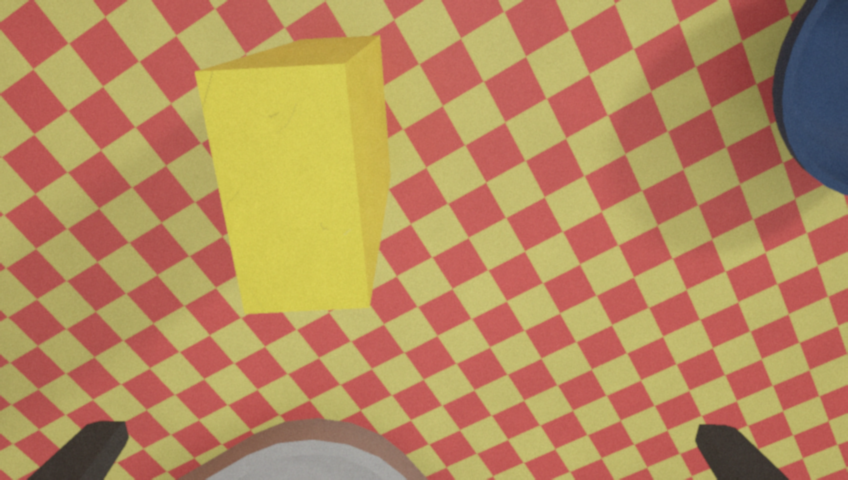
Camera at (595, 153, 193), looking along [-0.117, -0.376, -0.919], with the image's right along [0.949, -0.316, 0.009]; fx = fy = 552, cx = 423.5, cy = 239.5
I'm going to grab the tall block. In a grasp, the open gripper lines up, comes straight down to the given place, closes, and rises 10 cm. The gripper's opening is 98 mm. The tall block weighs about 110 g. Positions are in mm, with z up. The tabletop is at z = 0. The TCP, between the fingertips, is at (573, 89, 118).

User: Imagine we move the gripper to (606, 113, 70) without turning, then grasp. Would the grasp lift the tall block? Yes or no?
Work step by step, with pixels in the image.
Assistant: Open fingertips: (306, 165) and (732, 170)
Their height above the table: 70 mm
Way in: a finger hits the tall block at (261, 207).
Answer: No
